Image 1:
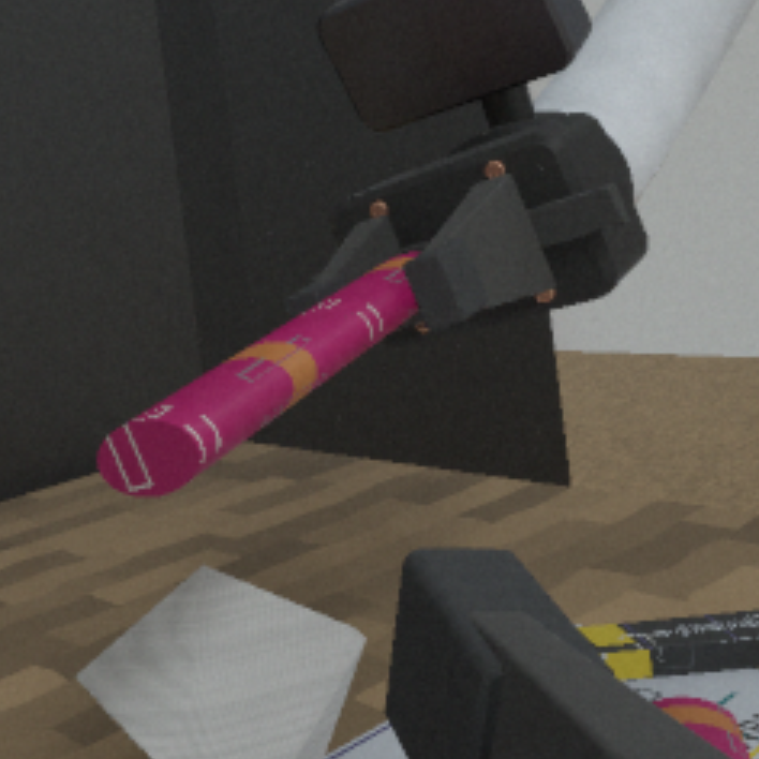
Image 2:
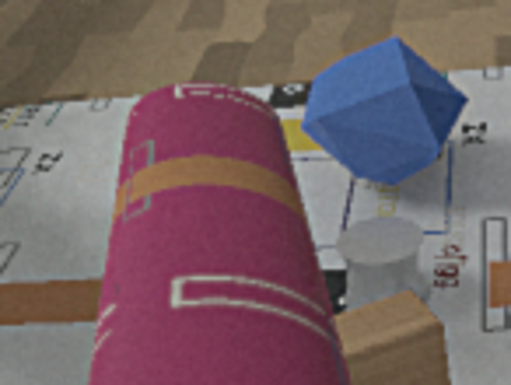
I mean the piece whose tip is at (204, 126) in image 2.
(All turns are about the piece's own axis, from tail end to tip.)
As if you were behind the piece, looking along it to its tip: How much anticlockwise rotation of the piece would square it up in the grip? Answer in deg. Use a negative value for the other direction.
+3
